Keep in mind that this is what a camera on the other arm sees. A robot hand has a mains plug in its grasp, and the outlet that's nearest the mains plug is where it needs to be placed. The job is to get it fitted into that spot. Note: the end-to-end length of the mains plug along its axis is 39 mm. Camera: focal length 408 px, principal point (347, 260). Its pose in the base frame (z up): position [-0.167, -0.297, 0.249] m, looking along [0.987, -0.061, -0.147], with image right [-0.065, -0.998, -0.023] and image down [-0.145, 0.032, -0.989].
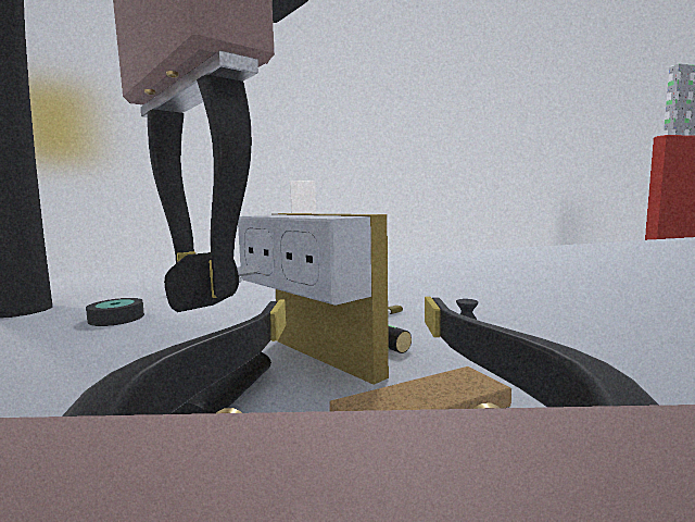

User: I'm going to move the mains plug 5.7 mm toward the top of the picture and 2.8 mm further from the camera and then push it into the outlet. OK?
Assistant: Not yet. Tilt the mains plug's back end 3° further from the camera, pivoting on its leading end. Twist it 22° clockwise, as seen from its back end. Then make that move, and guide it straight in.

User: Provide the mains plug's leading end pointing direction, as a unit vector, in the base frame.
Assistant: [0.66, -0.75, 0.00]

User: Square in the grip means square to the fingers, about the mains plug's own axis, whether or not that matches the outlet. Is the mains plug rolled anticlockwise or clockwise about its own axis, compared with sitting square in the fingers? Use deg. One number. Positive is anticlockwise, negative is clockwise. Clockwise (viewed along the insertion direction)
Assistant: 22

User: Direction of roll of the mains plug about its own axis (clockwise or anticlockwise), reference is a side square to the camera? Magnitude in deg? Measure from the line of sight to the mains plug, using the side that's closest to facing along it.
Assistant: Anticlockwise, 11°

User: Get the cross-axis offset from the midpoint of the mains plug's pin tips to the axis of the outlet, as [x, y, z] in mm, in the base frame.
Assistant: [3.0, 2.4, 5.1]

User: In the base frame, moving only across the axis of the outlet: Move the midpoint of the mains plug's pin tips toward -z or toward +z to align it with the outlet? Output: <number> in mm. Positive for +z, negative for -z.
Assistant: 5.1

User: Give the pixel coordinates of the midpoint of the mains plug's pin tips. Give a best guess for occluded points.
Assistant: (247, 274)

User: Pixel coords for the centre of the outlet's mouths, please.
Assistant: (298, 257)

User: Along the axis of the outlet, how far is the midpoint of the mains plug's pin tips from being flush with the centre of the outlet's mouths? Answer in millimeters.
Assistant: 38.2 mm

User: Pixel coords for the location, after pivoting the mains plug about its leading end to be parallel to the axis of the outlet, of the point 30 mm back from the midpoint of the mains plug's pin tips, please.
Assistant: (195, 282)

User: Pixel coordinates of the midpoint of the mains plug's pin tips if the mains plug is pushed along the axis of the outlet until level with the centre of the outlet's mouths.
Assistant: (302, 266)

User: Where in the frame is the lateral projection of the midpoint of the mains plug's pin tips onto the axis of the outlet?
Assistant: (244, 264)
